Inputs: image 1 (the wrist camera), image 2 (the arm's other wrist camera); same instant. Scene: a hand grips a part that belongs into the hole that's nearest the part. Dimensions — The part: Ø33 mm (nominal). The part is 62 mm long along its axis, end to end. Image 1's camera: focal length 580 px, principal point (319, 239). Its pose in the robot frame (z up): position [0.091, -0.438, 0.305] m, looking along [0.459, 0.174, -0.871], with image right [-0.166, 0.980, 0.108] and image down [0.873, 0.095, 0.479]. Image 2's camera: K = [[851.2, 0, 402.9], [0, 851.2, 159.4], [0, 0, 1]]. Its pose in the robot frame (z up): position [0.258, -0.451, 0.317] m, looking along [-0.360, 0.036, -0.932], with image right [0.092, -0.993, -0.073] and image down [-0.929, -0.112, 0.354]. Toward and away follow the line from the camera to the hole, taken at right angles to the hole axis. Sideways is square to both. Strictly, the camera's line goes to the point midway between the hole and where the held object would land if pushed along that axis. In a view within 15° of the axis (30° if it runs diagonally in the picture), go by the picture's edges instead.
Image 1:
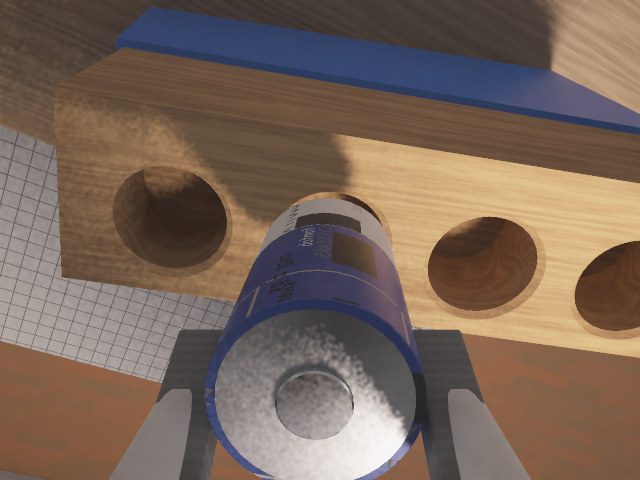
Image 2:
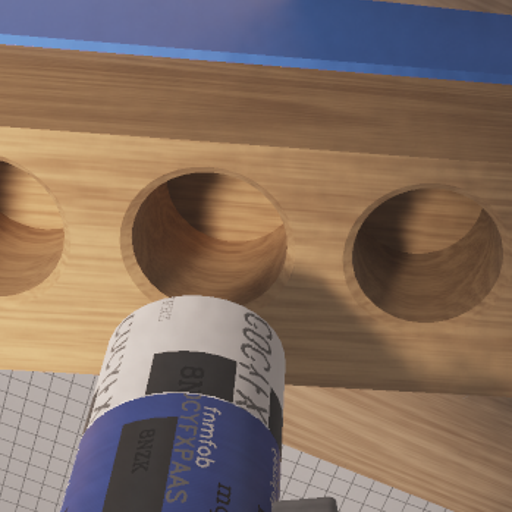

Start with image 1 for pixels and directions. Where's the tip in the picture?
(326, 262)
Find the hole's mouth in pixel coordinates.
(329, 246)
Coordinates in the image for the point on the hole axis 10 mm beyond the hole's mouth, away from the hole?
(330, 263)
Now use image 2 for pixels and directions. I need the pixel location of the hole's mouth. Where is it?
(208, 247)
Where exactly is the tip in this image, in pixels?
(197, 361)
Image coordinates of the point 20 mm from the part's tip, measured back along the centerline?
(183, 446)
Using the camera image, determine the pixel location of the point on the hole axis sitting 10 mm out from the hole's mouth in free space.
(199, 270)
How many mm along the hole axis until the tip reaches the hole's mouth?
27 mm
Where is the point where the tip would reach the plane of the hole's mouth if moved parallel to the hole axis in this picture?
(221, 288)
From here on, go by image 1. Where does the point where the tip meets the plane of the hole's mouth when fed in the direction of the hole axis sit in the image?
(325, 215)
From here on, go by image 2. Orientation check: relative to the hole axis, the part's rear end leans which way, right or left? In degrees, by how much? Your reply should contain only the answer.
6.5° right
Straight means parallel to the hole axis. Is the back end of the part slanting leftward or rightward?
It slants rightward.
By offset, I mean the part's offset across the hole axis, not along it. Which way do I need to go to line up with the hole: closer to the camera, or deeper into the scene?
Closer to the camera.
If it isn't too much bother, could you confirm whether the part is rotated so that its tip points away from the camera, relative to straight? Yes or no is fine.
No
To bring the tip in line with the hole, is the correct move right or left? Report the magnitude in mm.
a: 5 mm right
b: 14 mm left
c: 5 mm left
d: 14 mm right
c
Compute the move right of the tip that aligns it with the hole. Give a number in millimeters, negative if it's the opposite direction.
-5
